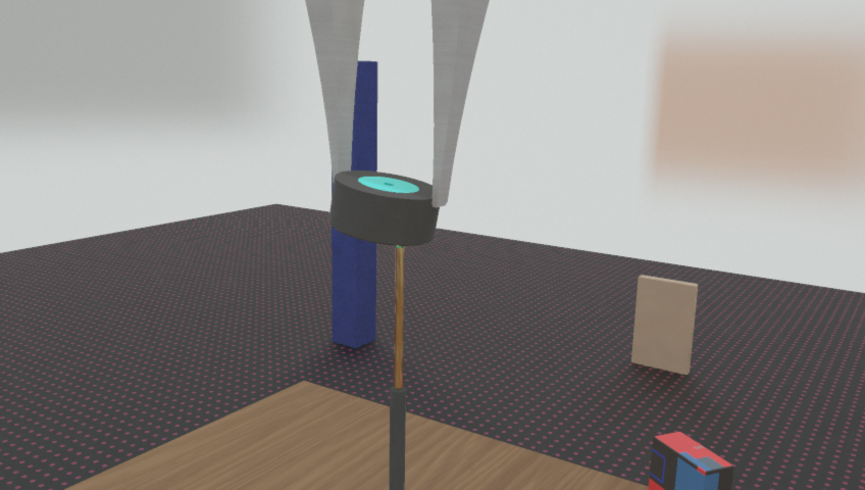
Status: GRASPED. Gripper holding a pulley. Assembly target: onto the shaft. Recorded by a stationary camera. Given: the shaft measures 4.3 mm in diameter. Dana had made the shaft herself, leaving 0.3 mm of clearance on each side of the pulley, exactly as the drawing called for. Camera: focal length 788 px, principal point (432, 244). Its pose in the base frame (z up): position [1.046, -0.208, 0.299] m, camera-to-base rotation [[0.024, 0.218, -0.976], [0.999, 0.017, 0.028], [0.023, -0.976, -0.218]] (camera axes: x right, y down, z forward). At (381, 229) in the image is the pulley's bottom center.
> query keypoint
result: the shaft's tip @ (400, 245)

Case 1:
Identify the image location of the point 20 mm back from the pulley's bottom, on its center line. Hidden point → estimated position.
(388, 187)
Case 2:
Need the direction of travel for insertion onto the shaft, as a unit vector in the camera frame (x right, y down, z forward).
[-0.02, 0.98, 0.22]
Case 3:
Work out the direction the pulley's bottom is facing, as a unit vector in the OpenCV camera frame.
[-0.17, 0.95, 0.28]
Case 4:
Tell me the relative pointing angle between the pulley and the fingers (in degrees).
9 degrees
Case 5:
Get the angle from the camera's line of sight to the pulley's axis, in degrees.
74 degrees
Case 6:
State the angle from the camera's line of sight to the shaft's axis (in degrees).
77 degrees
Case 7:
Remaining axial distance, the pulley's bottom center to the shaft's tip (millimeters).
6.4 mm
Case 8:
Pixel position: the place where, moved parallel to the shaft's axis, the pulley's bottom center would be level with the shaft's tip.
(381, 242)
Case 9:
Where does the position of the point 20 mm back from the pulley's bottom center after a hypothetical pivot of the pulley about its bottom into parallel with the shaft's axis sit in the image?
(382, 186)
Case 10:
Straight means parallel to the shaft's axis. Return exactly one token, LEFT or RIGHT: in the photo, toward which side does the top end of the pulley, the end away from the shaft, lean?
RIGHT
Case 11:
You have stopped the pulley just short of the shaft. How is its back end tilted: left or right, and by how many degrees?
Right, 8°
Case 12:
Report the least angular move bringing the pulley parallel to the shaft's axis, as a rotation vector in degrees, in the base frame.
[8, -4, 0]
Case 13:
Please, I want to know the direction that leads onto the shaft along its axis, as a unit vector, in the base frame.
[0.00, 0.00, -1.00]
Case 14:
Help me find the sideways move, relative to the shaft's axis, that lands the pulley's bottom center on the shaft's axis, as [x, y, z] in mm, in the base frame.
[5.8, 8.8, 0.0]
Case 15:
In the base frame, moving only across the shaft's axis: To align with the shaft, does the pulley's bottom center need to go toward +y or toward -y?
+y
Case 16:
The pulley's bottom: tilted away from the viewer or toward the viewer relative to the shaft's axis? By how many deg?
away, 4 degrees
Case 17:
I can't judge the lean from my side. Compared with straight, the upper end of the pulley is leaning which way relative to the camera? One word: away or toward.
toward
